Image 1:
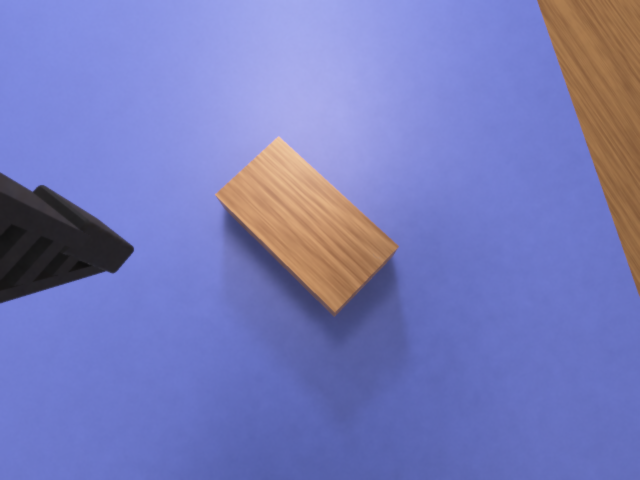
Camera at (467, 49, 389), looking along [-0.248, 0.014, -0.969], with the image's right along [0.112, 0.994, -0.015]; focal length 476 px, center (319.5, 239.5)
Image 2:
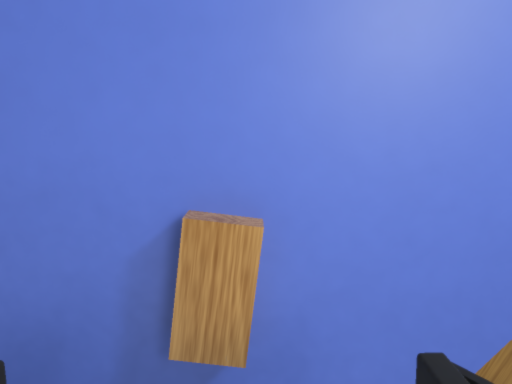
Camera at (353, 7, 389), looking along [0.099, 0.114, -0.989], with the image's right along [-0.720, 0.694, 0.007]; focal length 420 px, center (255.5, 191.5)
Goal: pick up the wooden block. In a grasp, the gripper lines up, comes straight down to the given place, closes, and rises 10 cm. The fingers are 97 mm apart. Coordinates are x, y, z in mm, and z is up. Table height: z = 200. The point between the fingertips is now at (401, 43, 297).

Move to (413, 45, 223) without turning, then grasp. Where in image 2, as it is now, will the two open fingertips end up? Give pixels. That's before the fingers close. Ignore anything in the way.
(96, 298) and (330, 294)

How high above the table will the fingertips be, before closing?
23 mm

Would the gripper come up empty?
Yes

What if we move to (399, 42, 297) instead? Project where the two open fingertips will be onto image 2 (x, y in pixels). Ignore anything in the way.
(12, 375) and (420, 368)
